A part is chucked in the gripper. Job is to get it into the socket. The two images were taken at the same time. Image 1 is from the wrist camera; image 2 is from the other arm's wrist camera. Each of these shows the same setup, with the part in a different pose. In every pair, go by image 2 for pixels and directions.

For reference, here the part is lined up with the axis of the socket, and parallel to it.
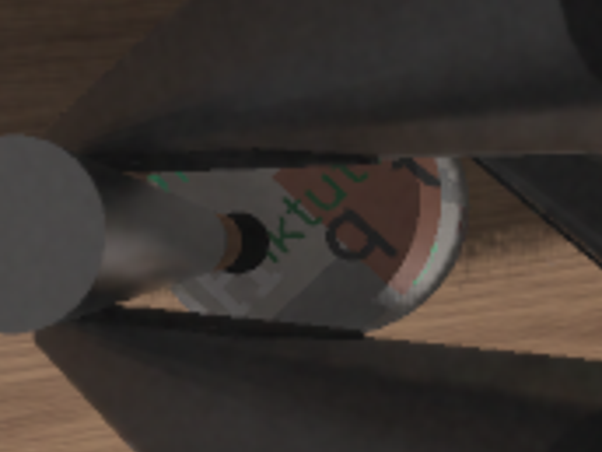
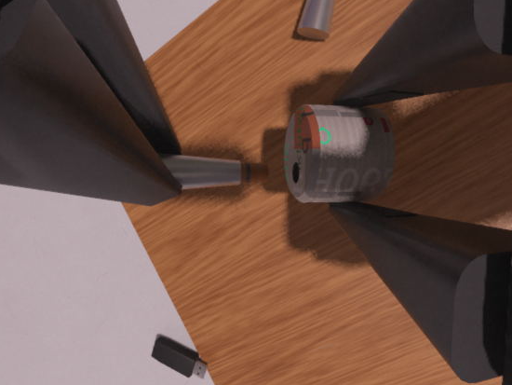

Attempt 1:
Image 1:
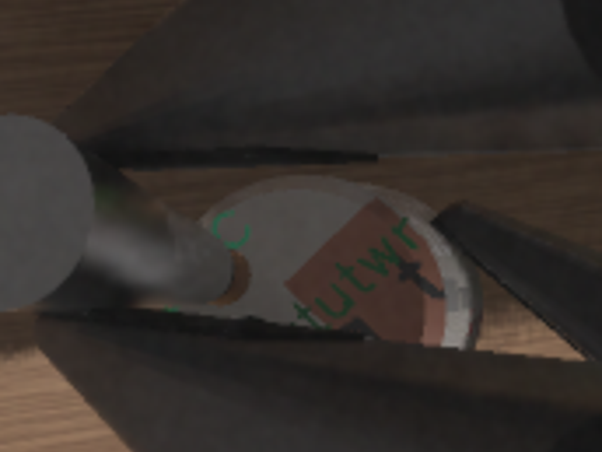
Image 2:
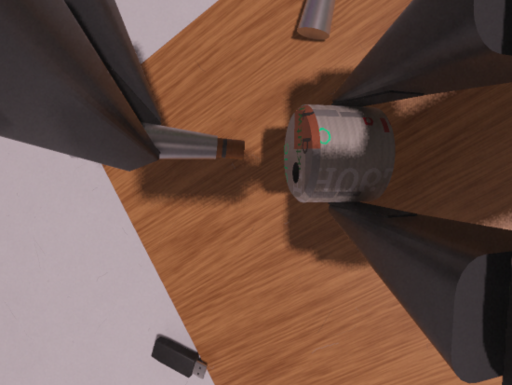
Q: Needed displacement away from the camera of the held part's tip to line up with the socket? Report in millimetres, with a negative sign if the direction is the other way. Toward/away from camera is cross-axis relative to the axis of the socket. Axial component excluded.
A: -4
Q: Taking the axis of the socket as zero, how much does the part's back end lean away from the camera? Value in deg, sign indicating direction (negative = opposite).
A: 3
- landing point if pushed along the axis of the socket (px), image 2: [292, 150]
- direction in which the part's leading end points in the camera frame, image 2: [0.99, 0.08, 0.13]
